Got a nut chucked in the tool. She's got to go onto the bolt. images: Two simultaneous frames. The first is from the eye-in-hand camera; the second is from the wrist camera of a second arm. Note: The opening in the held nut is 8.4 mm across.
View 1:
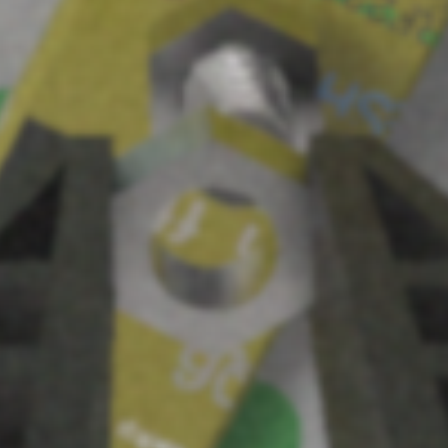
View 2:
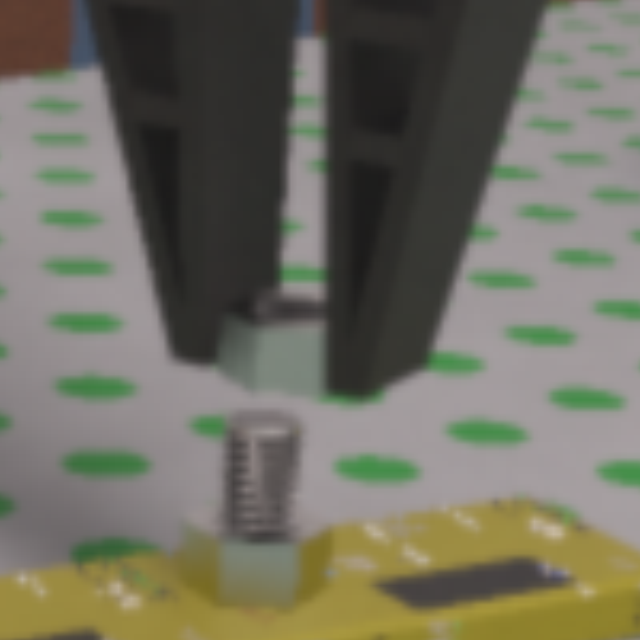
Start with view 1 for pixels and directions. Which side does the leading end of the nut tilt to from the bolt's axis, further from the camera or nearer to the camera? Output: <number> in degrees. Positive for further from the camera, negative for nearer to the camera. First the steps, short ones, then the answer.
If it were straight, the nut would be seen about 26° from end-on
It's seen about 23° from end-on
Its back end leans 26 - 23 = 3° nearer to the camera, so its leading end points further from the camera
Final answer: 3

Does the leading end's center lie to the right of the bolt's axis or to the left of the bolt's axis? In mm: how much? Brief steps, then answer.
Leading end at [210, 207], bolt at [241, 158]
Gap along the axis ≈ 4.4 mm
Pushed straight on, it lands at [209, 178]
Its miss has a component of 33.7 px to the left
Scale that way ≈ 14.29 px/mm
Offset = 33.7 / 14.29 = 2.4 mm
Final answer: Left, 2.4 mm

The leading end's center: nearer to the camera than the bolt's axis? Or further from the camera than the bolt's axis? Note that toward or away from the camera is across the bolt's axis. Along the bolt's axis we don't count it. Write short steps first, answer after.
View 1: leading end at [210, 207], bolt at [241, 158]
View 2: leading end at [294, 377], bolt at [264, 419]
Let g be the gap along the axis, d the offset away from view 1's camera, and s the offset to the right in view 1
s ≈ -2.4 mm
In view 1 it looks 3.0 mm out along the axis: 0.42 g + 0.91 d + 0.02 s = 3.0
In view 2 it looks 4.2 mm out along the axis: 0.96 g + 0.26 d + 0.13 s = 4.2
Solving: g = 4.3 mm, d = 1.3 mm
Final answer: Further

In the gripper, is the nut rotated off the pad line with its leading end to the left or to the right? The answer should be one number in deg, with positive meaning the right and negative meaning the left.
0
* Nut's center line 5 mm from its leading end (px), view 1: [212, 238]
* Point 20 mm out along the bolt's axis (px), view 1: [255, 301]
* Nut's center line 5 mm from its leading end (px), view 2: [296, 328]
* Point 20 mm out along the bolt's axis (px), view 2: [276, 219]
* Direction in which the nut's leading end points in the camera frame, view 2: [-0.04, 0.97, 0.25]
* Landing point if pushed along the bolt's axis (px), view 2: [292, 420]
